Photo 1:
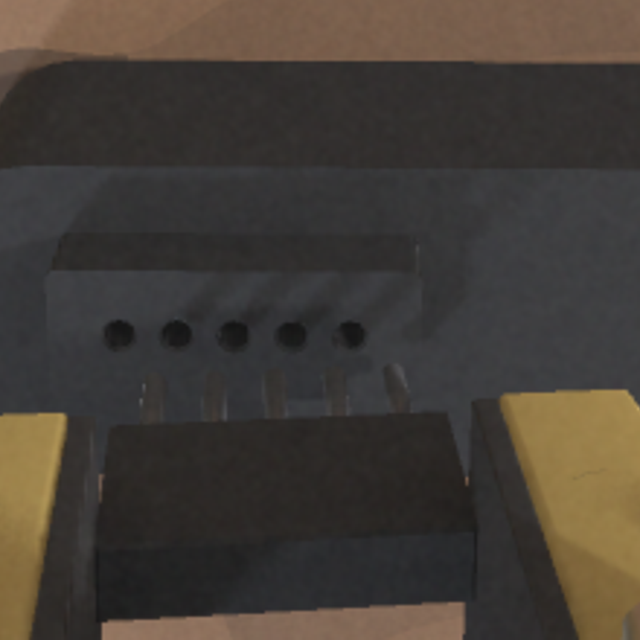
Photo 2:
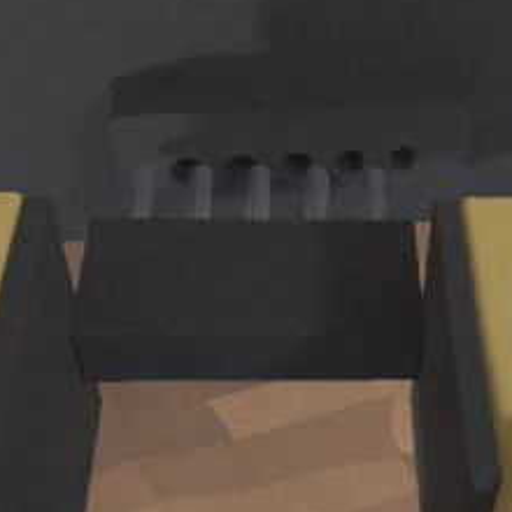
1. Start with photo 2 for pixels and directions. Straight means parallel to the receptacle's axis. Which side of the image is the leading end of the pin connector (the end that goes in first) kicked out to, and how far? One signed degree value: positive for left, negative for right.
-5°
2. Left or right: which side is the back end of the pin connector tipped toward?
Left
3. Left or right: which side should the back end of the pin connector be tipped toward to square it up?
Right
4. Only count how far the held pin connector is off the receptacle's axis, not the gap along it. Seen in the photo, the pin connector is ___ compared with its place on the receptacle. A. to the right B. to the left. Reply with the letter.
B
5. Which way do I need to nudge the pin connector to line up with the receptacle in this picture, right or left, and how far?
Right, 4 mm
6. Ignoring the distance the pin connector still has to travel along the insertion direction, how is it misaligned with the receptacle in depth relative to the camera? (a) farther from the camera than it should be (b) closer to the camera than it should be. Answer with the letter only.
b
